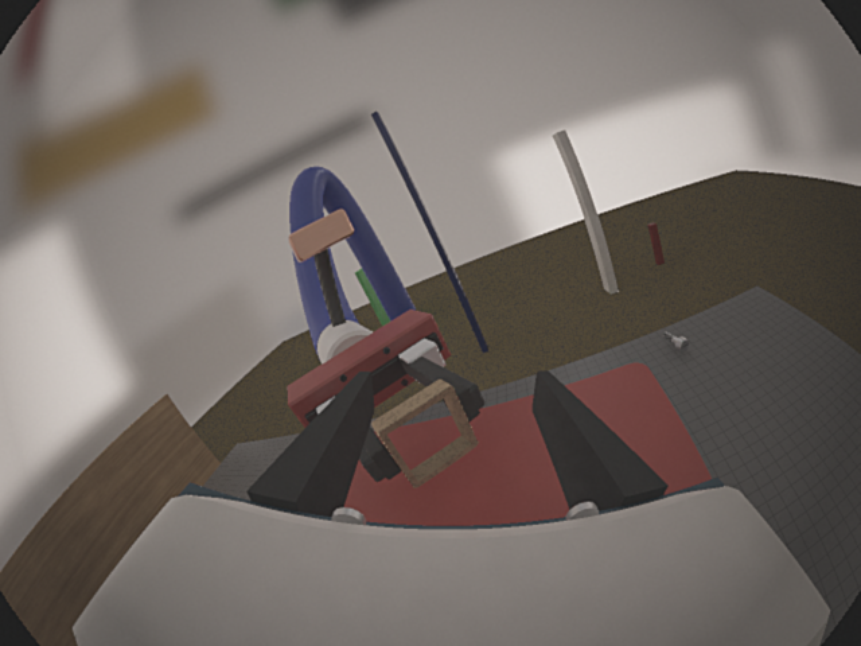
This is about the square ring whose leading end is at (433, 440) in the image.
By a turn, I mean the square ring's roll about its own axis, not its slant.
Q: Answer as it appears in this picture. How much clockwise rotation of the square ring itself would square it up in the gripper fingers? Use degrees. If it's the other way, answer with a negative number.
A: -2
